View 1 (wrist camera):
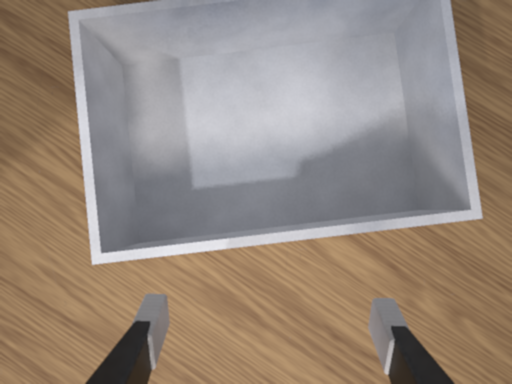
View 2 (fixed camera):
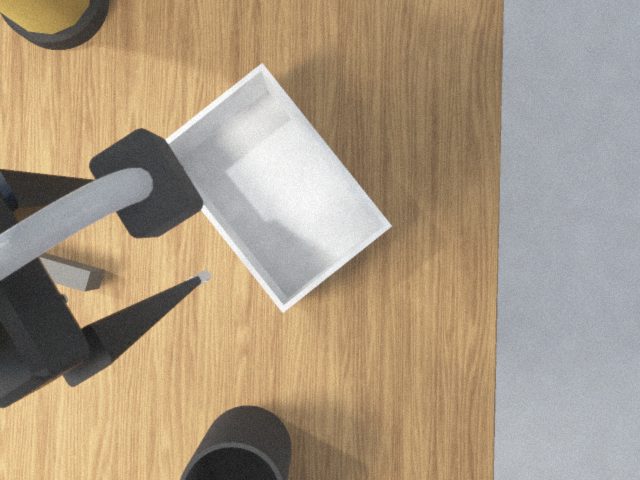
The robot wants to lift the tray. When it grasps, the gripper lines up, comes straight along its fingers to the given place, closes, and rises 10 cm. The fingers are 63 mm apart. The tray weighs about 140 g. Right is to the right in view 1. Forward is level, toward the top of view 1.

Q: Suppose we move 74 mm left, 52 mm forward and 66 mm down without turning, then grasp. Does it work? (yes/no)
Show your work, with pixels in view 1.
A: Open fingertips: (54, 168) and (179, 170)
Their height above the table: 22 mm
Way in: clear.
The fingers overlap it by 37 mm from their tips.
Width at the pads: 6 mm
Once gripped, the pads press on it head-on.
Weight: about 140 g
Center of mass: (269, 130)
The pads can hold that.
Answer: yes

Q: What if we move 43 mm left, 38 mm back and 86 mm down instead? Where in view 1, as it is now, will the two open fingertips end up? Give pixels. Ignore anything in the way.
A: (127, 339) and (244, 341)

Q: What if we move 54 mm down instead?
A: (198, 278) and (336, 281)

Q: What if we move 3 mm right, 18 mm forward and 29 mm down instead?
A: (195, 242) and (356, 245)
